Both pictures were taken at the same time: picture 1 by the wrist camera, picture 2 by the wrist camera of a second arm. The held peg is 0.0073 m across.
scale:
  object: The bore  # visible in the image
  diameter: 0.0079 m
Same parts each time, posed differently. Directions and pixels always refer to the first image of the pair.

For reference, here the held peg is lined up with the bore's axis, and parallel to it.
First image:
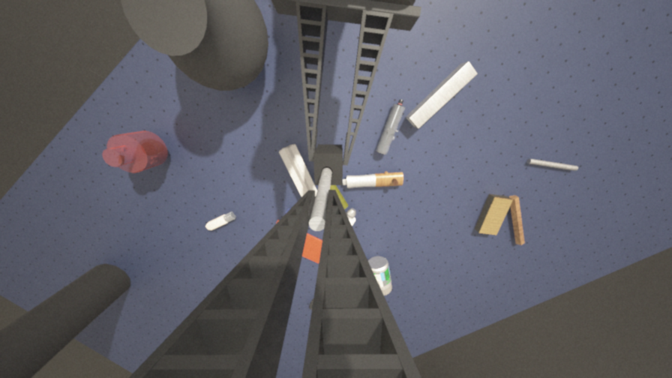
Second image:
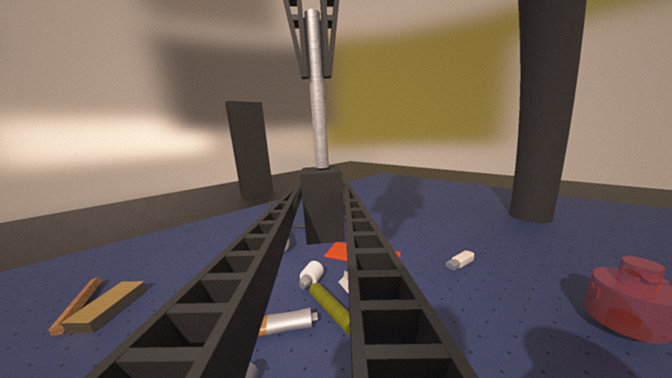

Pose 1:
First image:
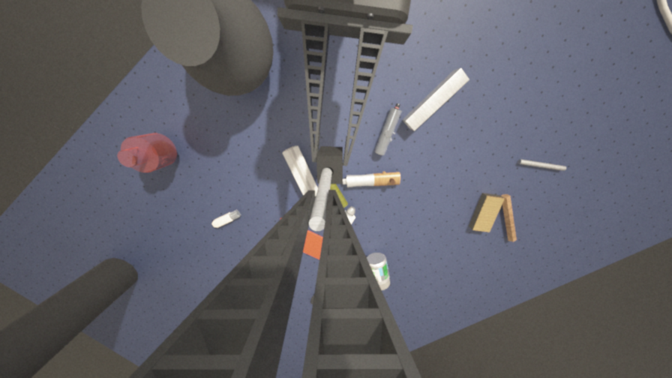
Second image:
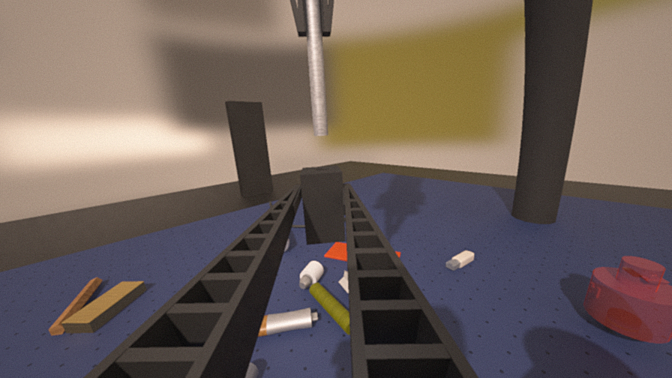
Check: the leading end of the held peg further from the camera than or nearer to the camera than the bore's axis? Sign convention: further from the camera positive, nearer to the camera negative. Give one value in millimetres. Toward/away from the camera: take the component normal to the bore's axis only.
-5.1
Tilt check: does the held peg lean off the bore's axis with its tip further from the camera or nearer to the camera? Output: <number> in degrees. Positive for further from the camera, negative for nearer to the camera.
0
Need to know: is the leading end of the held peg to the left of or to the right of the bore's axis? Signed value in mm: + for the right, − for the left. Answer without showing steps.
-1.2
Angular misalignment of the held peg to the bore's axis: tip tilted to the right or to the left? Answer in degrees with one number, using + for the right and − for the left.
0
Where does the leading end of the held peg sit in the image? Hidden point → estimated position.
[326, 172]
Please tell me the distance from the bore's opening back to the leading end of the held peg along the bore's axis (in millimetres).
18.1

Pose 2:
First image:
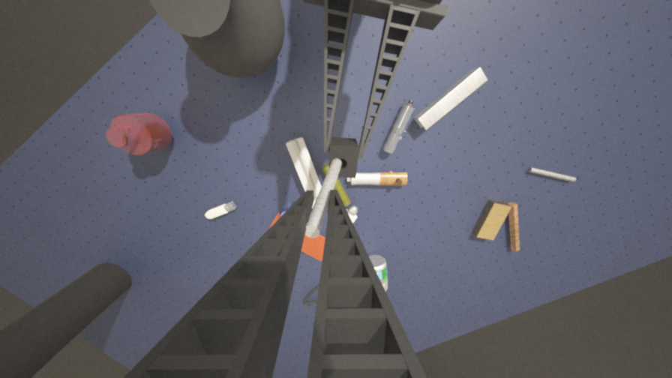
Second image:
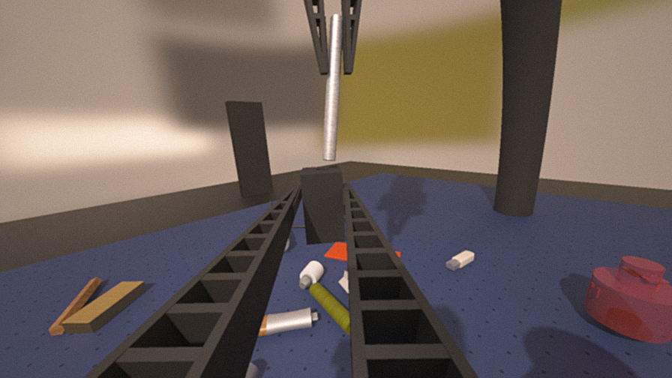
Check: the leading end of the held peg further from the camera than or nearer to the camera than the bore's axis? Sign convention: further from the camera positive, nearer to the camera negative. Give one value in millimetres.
-2.0
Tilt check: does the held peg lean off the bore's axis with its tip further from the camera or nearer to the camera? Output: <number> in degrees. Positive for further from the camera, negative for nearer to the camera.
-10
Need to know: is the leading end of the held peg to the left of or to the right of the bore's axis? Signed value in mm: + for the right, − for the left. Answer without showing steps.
-3.6
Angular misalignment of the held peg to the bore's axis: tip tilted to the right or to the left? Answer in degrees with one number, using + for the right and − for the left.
+8
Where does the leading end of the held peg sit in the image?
[336, 163]
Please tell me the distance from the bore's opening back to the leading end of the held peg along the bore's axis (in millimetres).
4.9

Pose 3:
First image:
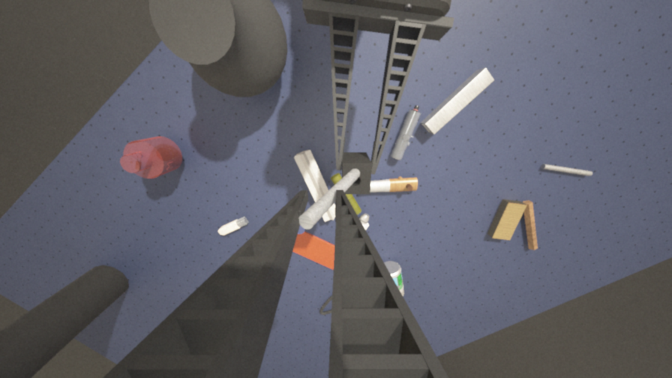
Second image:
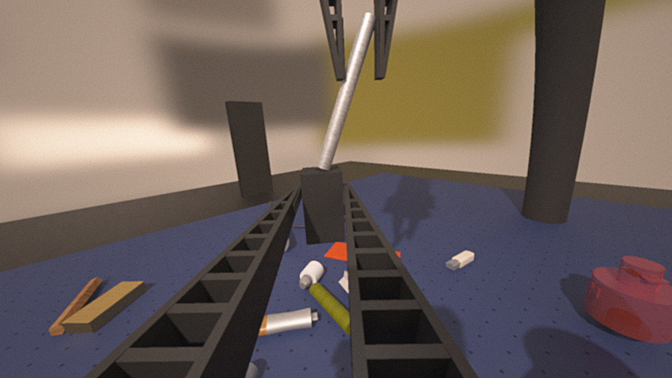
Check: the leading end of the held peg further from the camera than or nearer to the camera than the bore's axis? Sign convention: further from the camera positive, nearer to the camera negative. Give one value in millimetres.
-6.6
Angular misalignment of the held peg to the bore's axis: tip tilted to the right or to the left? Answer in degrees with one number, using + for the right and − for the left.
+21
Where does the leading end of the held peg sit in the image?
[355, 173]
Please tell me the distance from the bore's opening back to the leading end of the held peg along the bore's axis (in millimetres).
1.5

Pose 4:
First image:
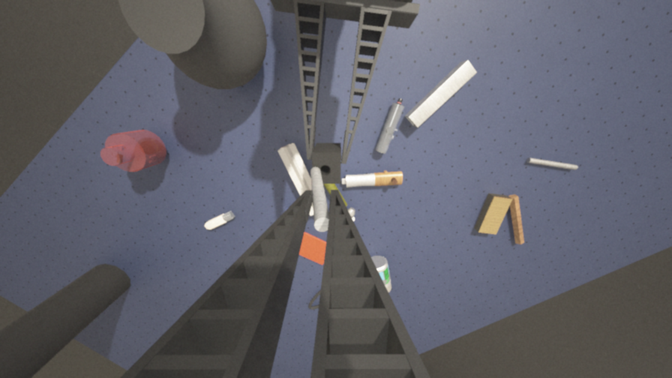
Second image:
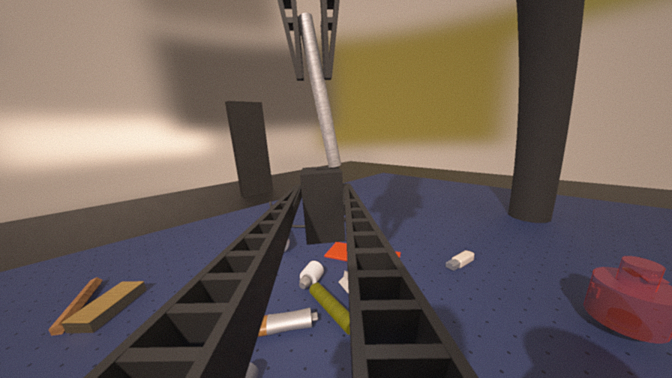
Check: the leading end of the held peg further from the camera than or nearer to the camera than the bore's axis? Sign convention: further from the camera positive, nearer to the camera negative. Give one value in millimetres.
+2.5
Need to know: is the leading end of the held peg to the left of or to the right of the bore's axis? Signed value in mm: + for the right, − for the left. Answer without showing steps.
-6.7
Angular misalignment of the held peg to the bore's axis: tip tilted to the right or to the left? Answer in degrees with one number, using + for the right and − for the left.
-8
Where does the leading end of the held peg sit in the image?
[315, 171]
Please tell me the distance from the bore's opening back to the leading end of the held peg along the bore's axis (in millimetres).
1.2
